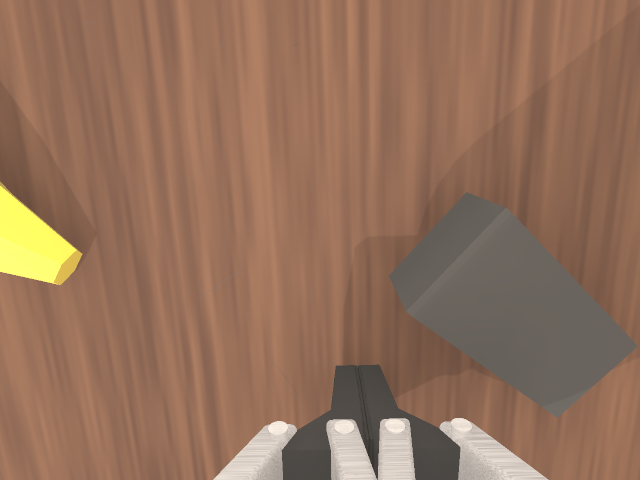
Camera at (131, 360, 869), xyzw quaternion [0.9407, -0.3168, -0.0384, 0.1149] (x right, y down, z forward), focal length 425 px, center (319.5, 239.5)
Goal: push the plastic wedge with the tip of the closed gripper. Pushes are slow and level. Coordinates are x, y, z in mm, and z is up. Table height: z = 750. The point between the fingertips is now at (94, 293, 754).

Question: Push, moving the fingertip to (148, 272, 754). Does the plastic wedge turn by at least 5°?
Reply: Yes

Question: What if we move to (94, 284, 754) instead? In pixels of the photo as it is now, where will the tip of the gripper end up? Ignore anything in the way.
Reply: (374, 411)

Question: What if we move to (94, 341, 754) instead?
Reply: (258, 273)
